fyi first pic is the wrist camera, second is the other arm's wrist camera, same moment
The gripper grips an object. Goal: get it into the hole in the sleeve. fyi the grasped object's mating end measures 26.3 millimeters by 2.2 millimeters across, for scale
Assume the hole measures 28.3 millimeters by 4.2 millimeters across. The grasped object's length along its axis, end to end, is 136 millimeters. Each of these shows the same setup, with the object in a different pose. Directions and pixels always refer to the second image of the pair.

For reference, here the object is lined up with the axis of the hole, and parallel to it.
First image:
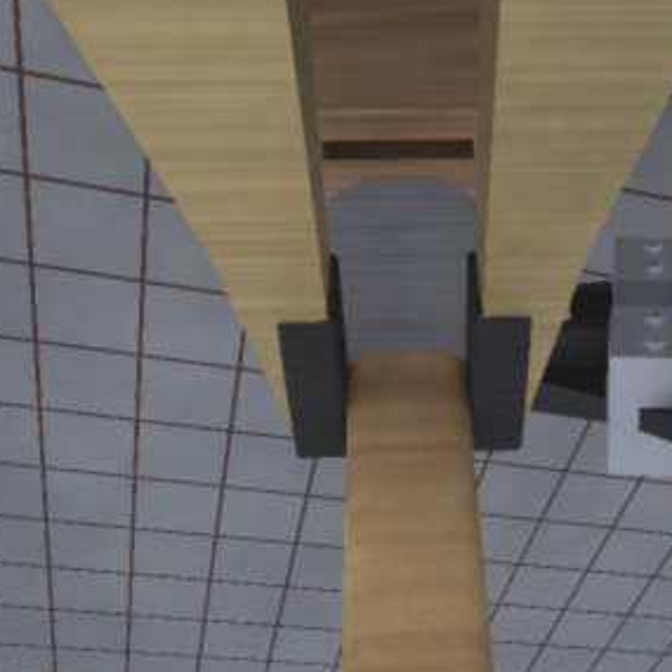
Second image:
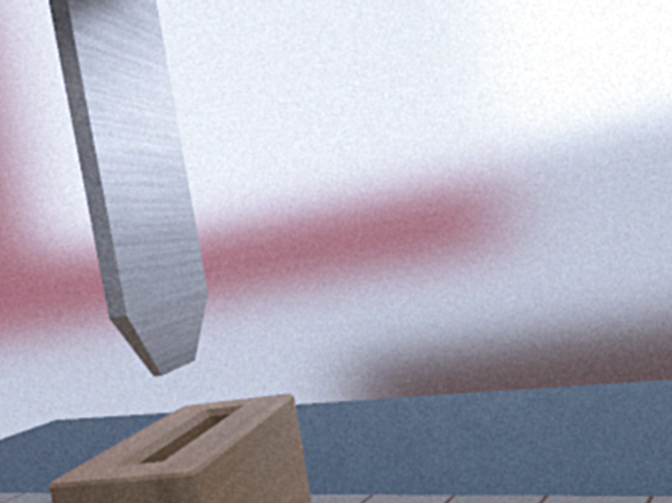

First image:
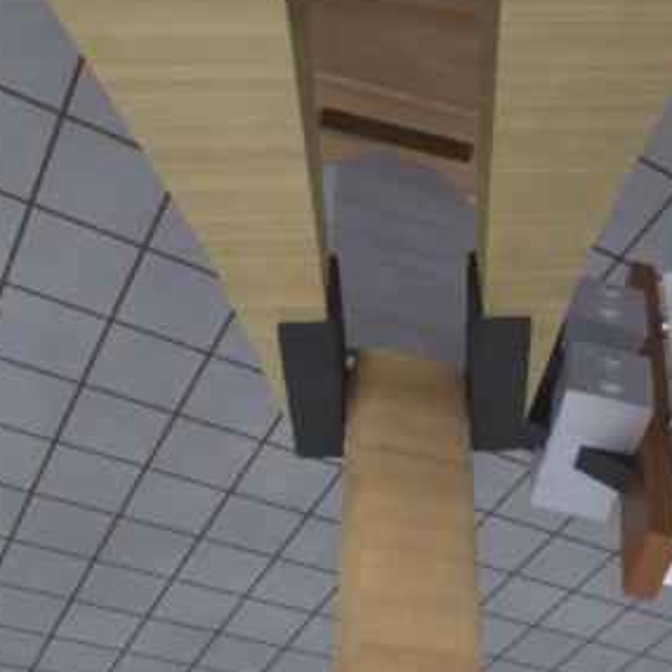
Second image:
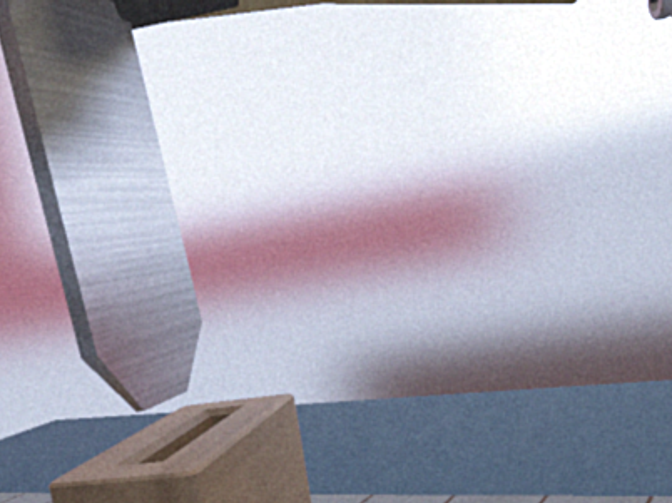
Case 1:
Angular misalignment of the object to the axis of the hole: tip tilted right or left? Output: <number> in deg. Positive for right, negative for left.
3.3

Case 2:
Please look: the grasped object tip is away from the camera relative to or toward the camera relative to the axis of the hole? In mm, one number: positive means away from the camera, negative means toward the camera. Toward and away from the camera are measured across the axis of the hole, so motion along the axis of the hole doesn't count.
-1.2

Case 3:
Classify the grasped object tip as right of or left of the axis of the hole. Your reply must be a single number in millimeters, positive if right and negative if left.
-2.2

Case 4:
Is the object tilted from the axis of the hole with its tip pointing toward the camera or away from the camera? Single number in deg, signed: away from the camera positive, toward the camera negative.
-1.8

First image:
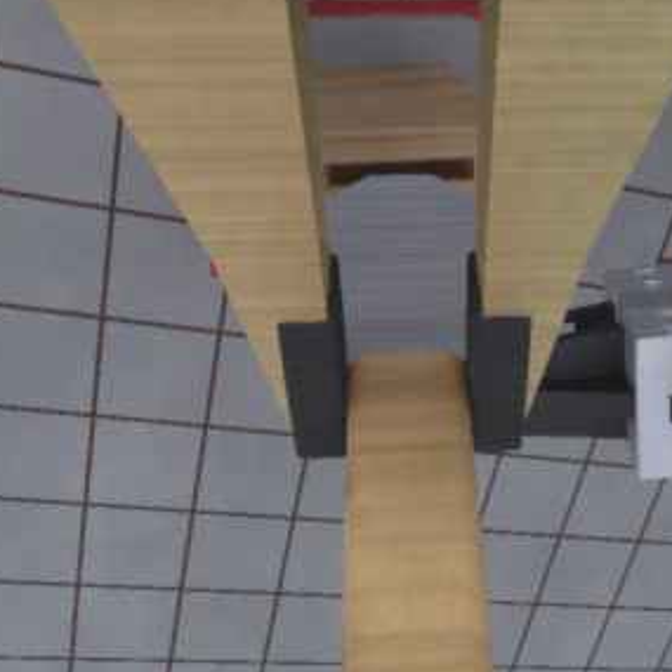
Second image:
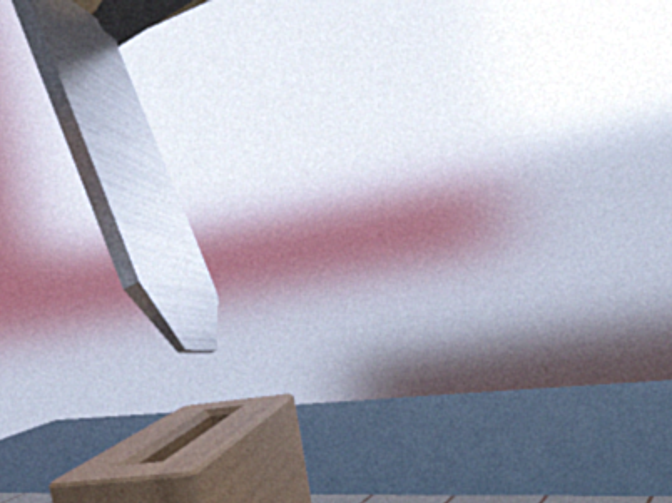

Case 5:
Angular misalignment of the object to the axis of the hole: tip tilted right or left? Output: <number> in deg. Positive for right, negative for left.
11.1

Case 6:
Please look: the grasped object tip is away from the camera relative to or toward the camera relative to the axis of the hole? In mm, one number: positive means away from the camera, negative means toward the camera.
1.0

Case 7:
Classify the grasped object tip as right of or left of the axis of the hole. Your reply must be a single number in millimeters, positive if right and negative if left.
3.2

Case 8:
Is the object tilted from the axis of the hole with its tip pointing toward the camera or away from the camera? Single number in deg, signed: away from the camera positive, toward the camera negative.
-13.9

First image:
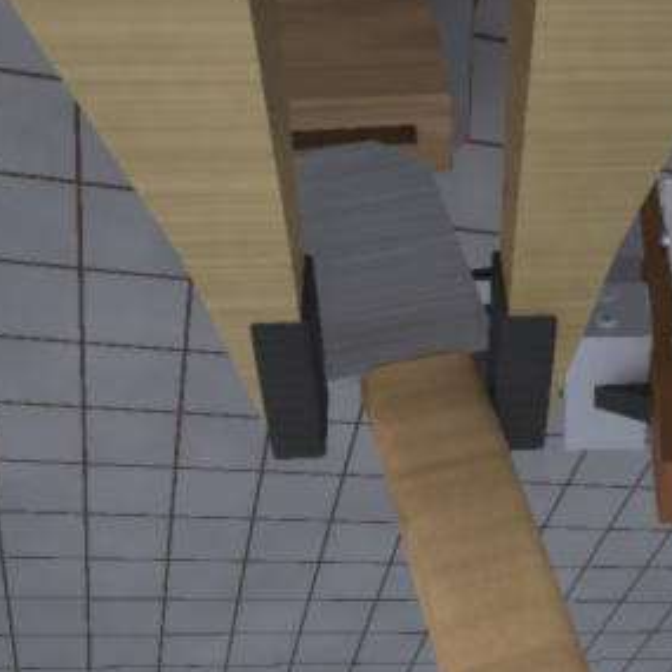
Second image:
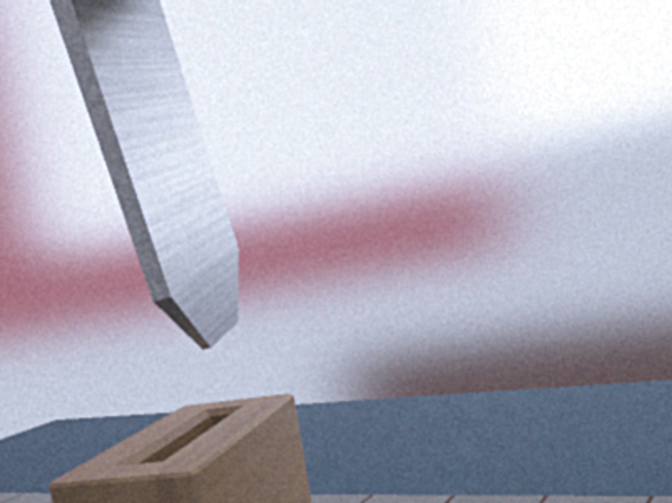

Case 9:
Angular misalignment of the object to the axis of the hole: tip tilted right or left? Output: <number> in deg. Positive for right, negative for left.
8.3

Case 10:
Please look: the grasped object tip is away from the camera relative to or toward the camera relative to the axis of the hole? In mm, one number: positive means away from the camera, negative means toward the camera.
-2.2

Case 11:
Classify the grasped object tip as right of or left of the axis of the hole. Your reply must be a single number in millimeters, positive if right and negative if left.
6.2

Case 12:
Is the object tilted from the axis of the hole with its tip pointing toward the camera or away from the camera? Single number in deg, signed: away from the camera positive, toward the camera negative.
5.8

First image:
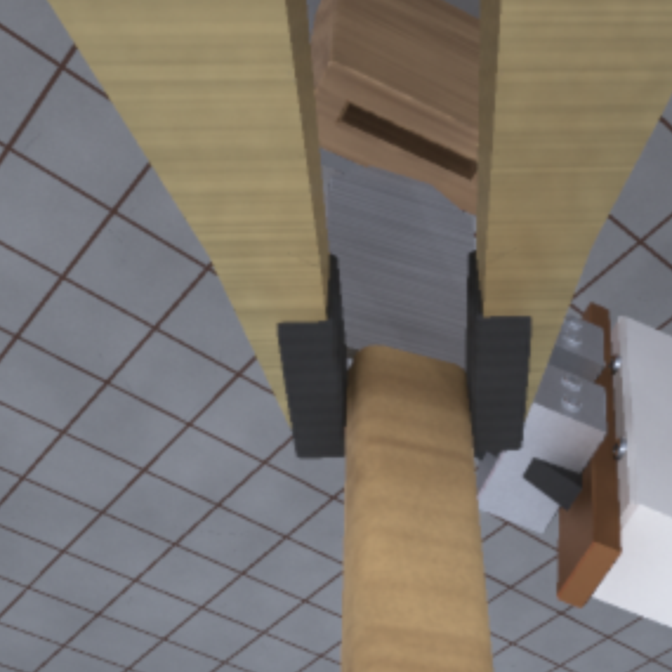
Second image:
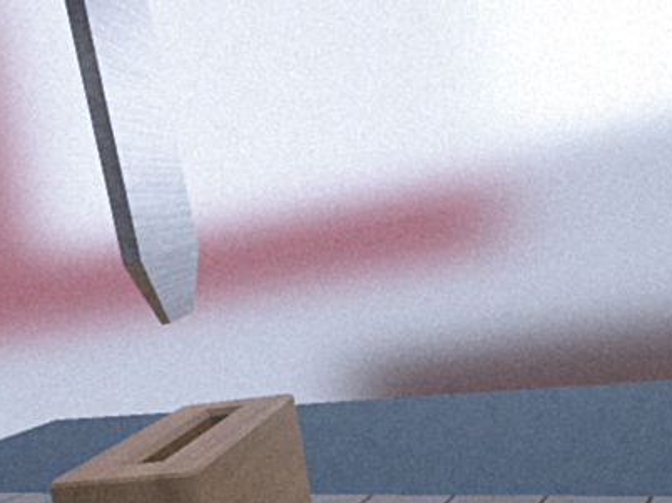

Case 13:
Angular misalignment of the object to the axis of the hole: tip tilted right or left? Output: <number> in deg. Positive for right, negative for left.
1.8

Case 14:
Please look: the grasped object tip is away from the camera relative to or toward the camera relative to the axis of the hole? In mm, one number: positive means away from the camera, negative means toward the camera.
2.2

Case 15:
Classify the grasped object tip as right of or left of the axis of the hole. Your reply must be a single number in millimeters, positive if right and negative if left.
1.5

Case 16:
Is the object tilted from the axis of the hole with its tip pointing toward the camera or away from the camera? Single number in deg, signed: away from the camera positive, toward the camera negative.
1.9
